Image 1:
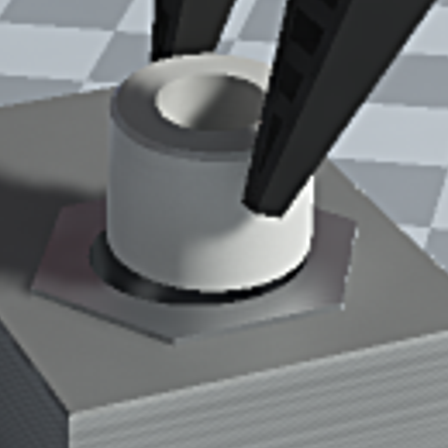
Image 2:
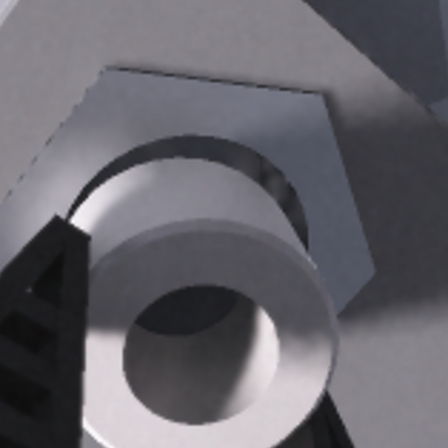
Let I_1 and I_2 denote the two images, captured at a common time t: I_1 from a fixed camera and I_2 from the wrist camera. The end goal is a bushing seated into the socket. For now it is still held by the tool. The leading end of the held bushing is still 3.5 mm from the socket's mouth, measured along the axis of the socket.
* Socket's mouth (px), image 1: (197, 253)
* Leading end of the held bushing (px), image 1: (209, 233)
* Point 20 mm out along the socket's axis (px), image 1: (196, 140)
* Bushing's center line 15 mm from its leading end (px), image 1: (211, 153)
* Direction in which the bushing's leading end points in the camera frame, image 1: [-0.04, 0.90, 0.44]
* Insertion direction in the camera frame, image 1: [0.00, 0.94, 0.35]
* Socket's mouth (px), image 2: (185, 258)
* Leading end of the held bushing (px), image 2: (178, 276)
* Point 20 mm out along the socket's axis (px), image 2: (216, 327)
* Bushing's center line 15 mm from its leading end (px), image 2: (191, 322)
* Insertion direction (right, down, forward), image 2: [-0.22, -0.51, 0.83]
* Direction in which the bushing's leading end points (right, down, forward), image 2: [-0.14, -0.46, 0.88]
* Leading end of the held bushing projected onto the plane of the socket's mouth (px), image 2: (174, 265)
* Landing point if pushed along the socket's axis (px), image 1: (209, 253)

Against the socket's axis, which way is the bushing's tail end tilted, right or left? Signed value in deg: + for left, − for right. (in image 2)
3

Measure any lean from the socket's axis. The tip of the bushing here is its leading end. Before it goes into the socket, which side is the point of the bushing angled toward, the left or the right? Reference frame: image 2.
It's angled toward the right.

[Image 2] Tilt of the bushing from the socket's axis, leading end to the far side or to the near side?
Far side

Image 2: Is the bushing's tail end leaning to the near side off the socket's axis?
Yes
